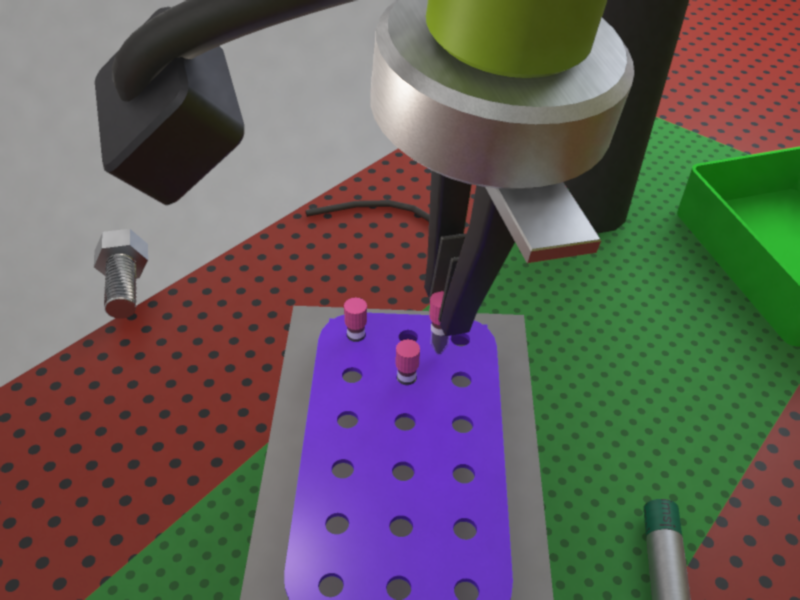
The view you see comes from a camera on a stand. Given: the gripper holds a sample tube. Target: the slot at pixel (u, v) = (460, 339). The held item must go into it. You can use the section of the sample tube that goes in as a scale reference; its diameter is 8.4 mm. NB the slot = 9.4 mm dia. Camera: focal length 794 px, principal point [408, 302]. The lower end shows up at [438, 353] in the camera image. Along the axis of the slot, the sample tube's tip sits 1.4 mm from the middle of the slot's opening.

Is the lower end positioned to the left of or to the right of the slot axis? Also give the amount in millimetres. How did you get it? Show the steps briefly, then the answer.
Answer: Lower end at [438, 353], slot at [460, 339]
Gap along the axis ≈ 1.4 mm
Pushed straight in, it lands at [438, 355]
Its miss has a component of 19.9 px to the left
Scale that way ≈ 2.13 px/mm
Offset = 19.9 / 2.13 = 9.3 mm
So: 9.3 mm left
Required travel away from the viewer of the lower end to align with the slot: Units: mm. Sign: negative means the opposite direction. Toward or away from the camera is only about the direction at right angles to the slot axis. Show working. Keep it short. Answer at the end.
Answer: Lower end at [438, 353], slot at [460, 339]
Gap along the axis ≈ 1.4 mm
Pushed straight in, it lands at [438, 355]
Its miss has a component of 19.0 px toward the viewer
Scale that way ≈ 1.59 px/mm
Offset = 19.0 / 1.59 = 11.9 mm
So: 11.9
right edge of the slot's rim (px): [470, 340]
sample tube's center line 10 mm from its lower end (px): [439, 339]
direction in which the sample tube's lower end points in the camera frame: [-0.02, 0.72, 0.69]
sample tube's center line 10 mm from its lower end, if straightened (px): [440, 339]
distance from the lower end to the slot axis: 15.2 mm
